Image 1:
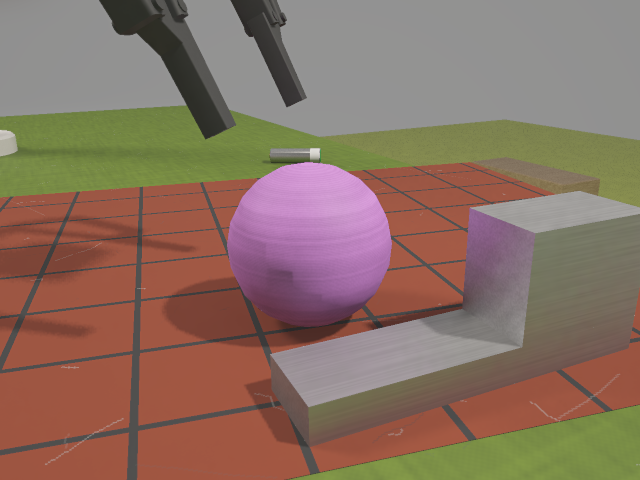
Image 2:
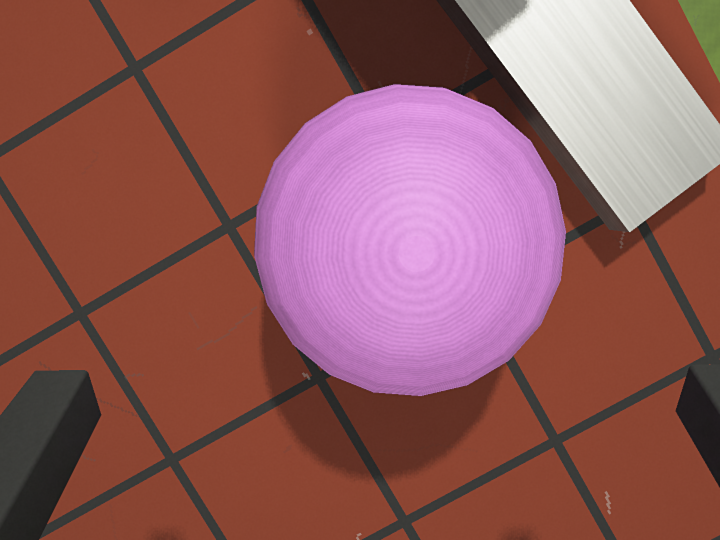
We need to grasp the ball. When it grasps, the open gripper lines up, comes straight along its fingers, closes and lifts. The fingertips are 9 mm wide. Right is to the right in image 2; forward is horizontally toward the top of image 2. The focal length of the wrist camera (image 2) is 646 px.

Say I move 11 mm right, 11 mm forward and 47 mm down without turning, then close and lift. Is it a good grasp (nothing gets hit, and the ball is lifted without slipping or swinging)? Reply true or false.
true
